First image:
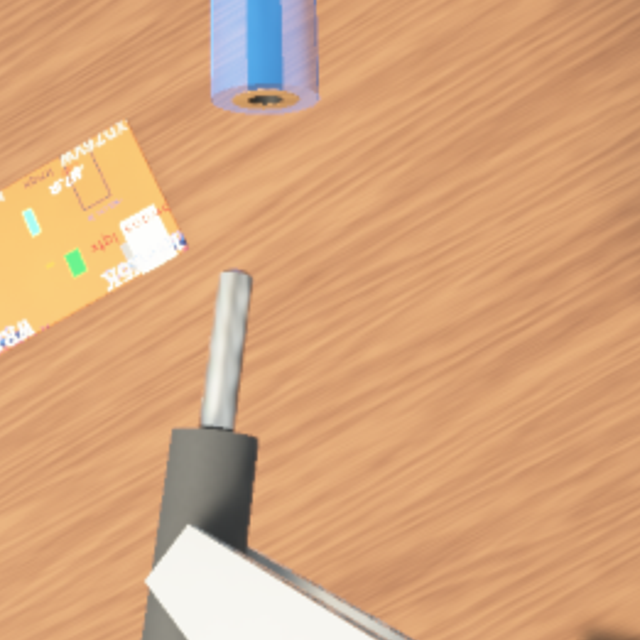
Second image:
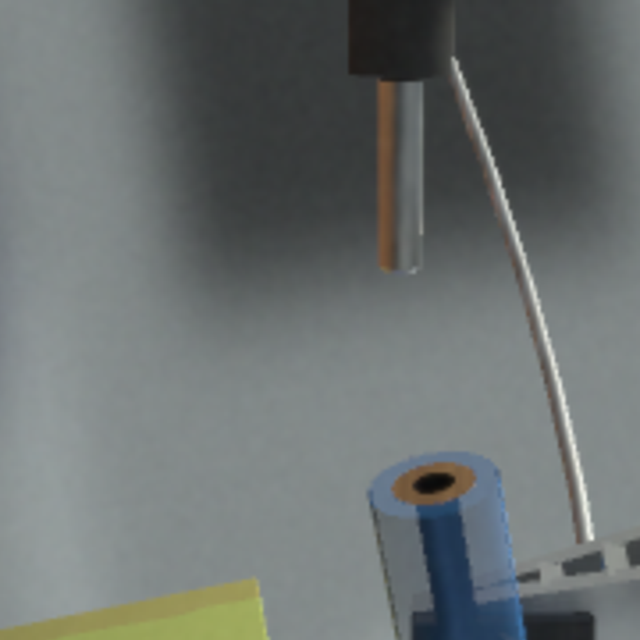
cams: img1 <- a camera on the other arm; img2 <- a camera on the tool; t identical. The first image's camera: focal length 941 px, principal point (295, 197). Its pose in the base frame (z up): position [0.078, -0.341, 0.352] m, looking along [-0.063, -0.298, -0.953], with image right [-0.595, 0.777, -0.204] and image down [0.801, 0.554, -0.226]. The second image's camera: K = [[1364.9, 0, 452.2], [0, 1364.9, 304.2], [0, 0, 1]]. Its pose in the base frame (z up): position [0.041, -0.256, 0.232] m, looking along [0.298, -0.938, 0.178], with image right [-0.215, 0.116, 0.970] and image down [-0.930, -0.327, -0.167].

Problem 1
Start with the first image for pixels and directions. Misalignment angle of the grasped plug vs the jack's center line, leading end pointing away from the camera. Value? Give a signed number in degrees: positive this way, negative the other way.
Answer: +9

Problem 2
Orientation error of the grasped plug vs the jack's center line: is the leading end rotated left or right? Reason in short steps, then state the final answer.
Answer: Leading end at (236, 272)
20 mm back along its center line: (213, 453)
If it were straight, that would be at (239, 454)
The difference has a component of 25.1 px left
At about 9.3 px/mm, that's 25.1 / 9.3 = 2.7 mm
Its rear end leans asin(2.7 / 20) = 8° that way, so its leading end points right
Answer: Right

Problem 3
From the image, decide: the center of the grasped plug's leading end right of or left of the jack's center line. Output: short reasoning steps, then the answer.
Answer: Leading end at (236, 272), jack at (265, 99)
Gap along the axis ≈ 20.2 mm
Pushed straight in, it lands at (234, 100)
Its miss has a component of 31.2 px left
Scale that way ≈ 8.53 px/mm
Offset = 31.2 / 8.53 = 3.7 mm
Answer: Left
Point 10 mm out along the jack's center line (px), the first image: (267, 183)
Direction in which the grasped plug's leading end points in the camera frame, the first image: [0.10, -0.93, 0.34]
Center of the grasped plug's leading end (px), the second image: (400, 271)
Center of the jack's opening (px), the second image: (433, 483)
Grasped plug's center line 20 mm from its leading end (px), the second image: (401, 50)
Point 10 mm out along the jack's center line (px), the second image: (417, 388)
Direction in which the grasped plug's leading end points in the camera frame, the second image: [-0.01, 0.97, 0.23]
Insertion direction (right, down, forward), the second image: [0.15, 0.92, 0.36]
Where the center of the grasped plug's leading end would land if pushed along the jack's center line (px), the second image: (433, 465)

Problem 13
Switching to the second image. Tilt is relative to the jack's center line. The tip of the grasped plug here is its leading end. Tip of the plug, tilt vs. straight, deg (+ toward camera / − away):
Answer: 7°

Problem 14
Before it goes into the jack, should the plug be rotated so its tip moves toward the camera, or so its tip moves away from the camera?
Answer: It should be rotated so its tip moves away from the camera.
